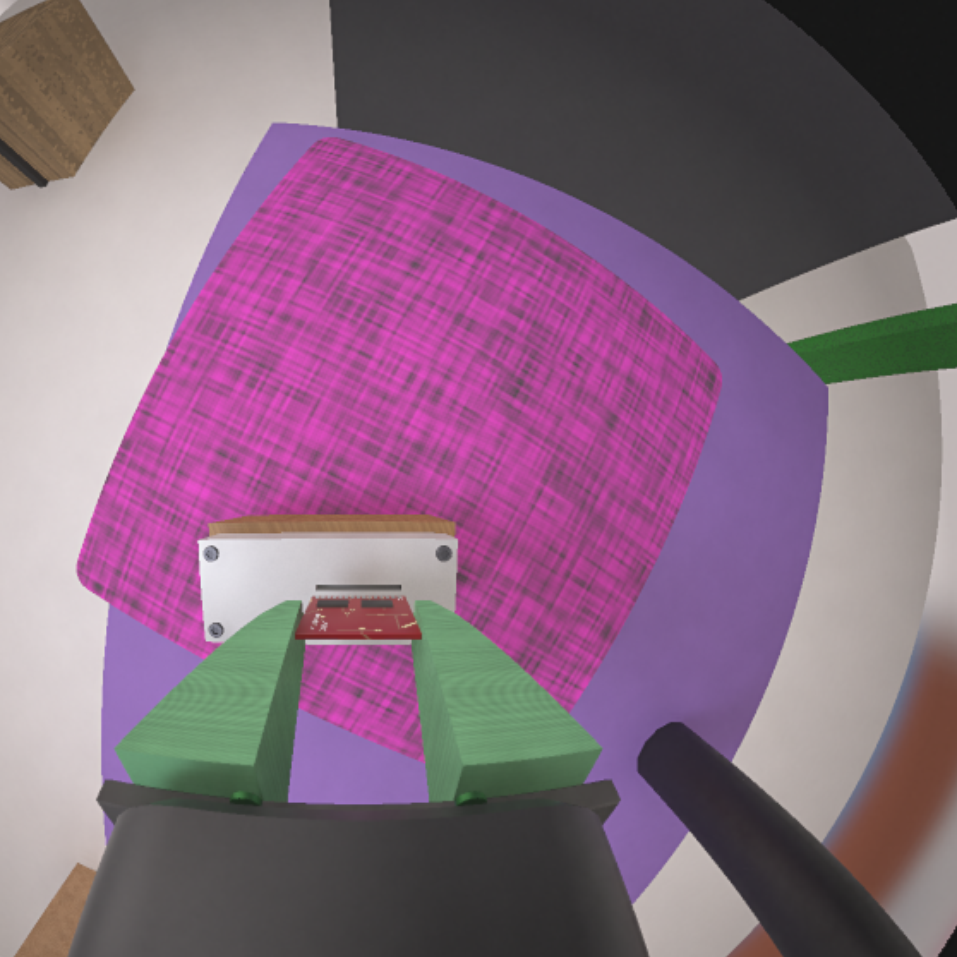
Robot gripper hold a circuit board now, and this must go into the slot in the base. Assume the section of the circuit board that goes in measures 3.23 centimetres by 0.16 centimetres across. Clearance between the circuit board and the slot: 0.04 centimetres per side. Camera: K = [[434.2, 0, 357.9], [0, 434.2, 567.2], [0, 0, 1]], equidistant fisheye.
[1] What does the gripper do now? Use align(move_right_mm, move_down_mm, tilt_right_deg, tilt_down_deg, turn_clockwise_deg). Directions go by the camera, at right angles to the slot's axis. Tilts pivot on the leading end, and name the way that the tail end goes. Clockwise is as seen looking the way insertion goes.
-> align(0.0, 0.1, 0, 0, 0)
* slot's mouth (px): x=358, y=587
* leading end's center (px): x=358, y=597
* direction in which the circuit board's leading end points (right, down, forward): [0.00, -0.17, 0.99]
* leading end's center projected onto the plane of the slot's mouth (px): x=358, y=587
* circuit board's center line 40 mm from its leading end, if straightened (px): x=358, y=634
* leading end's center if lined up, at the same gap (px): x=358, y=598
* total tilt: 0°
